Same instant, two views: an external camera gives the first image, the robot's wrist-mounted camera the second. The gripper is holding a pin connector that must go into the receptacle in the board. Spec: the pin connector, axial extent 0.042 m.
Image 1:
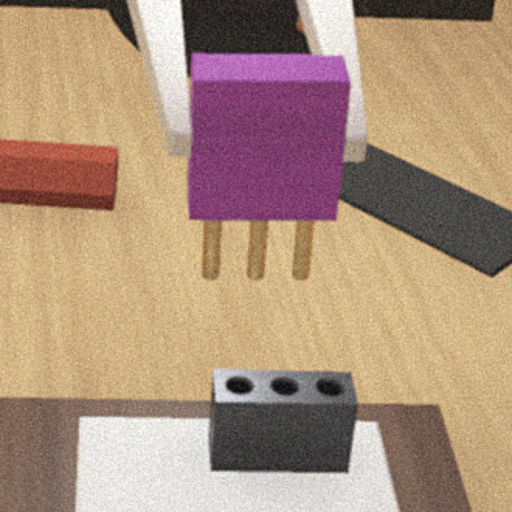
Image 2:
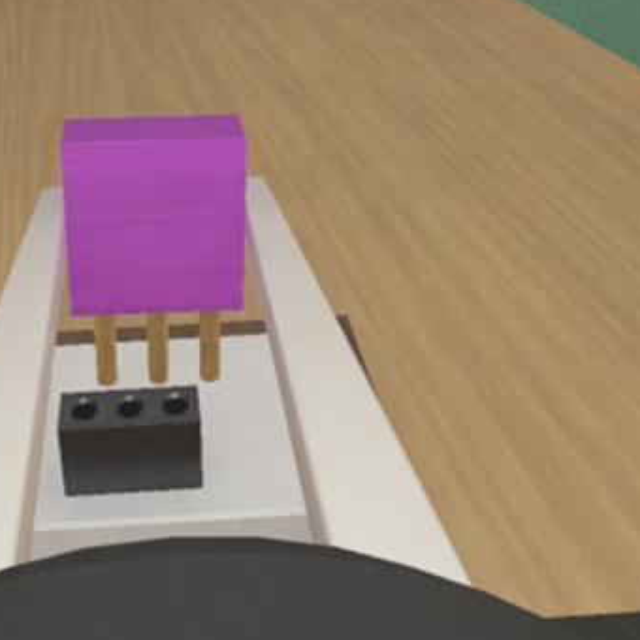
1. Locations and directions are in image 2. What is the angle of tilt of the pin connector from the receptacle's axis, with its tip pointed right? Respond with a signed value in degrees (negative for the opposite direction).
-2
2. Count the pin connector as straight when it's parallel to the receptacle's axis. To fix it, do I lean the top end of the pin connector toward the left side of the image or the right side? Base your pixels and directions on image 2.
Left side
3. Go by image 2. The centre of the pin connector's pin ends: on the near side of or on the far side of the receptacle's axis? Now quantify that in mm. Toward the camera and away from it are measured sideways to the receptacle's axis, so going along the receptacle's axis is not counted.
near side, 10.8 mm
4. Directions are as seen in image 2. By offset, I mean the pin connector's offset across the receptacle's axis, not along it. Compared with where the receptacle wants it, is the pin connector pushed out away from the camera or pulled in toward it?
Pulled in
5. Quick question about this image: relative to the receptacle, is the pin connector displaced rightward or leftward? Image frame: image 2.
It's displaced rightward.
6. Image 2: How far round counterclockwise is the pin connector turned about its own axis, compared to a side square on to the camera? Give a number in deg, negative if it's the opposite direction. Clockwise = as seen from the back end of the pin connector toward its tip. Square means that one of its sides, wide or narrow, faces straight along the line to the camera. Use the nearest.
1
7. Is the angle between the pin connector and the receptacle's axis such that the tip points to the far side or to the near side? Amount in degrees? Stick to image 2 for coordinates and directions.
near side, 3 degrees
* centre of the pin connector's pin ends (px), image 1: (255, 275)
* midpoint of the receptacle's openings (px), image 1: (284, 386)
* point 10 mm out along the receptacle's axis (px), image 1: (289, 340)
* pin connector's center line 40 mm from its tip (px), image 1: (269, 79)
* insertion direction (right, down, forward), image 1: [-0.05, 0.89, 0.46]
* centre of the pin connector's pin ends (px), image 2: (158, 377)
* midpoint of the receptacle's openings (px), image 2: (129, 406)
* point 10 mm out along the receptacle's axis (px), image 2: (126, 362)
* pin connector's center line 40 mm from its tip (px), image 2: (153, 143)
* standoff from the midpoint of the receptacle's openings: 16.1 mm
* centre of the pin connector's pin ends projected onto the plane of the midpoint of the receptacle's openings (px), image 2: (162, 453)
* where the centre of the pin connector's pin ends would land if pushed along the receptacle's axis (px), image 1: (248, 347)
